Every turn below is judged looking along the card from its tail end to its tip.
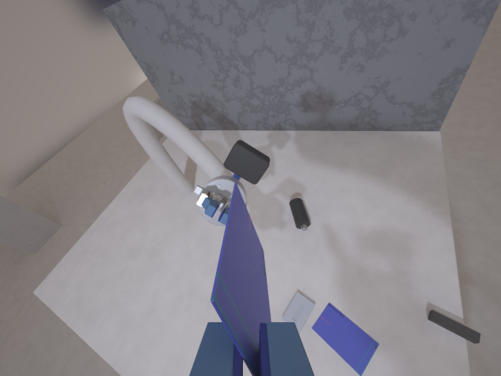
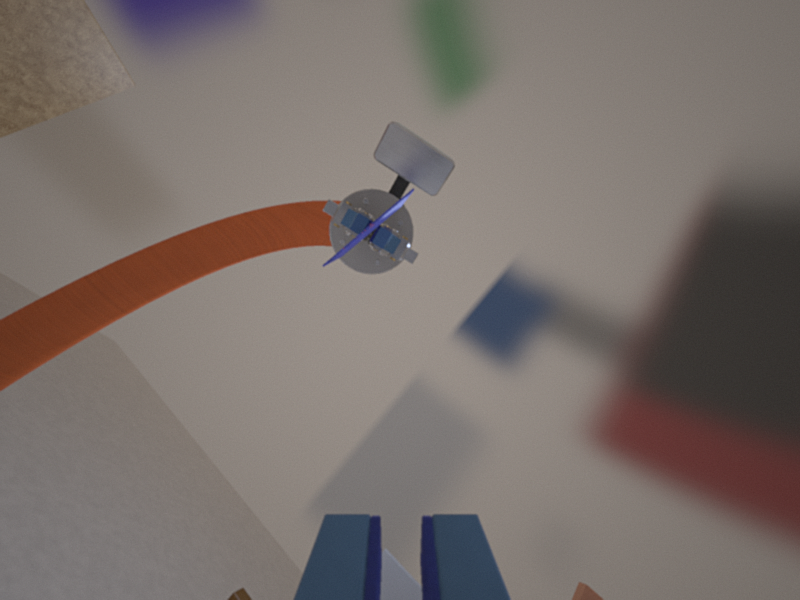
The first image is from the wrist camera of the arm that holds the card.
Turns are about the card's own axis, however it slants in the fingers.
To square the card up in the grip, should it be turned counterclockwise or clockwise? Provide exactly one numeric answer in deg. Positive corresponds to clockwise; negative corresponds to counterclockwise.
20

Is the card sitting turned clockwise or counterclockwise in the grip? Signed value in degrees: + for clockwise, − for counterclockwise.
-20

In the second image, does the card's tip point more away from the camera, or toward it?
toward
